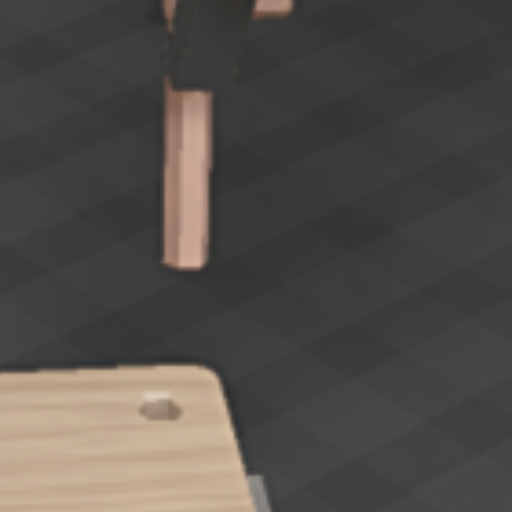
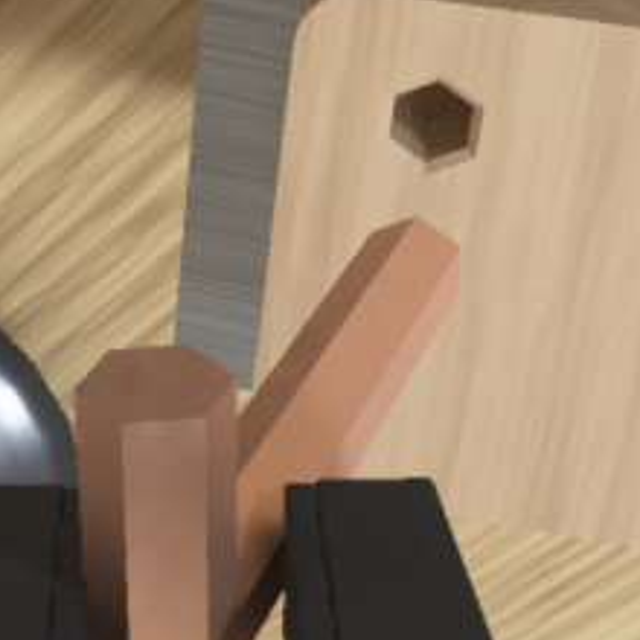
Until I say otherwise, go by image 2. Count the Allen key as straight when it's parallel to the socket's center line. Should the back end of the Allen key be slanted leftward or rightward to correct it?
It should be slanted rightward.

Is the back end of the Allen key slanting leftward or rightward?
It slants leftward.

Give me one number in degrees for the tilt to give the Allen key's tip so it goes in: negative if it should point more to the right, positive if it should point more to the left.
+14°

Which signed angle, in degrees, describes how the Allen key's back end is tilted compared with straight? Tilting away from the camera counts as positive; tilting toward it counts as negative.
-2°

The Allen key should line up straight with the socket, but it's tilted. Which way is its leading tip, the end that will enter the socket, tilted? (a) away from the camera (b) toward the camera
a

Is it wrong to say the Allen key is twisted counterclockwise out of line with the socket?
No

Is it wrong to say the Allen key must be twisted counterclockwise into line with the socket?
Yes

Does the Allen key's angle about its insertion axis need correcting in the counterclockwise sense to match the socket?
No.

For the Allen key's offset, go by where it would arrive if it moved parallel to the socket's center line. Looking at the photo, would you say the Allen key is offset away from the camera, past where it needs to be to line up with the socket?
No
